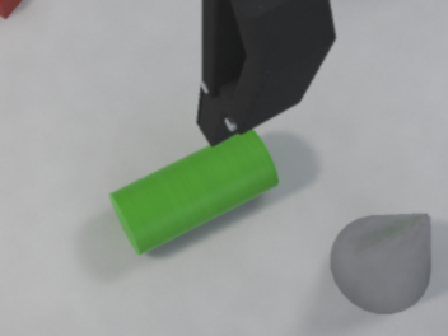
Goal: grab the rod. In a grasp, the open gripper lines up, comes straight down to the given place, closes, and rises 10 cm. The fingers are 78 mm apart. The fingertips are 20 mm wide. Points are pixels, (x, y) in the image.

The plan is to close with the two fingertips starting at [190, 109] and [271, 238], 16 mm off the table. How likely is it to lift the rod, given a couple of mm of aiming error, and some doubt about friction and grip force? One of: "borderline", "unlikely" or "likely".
likely
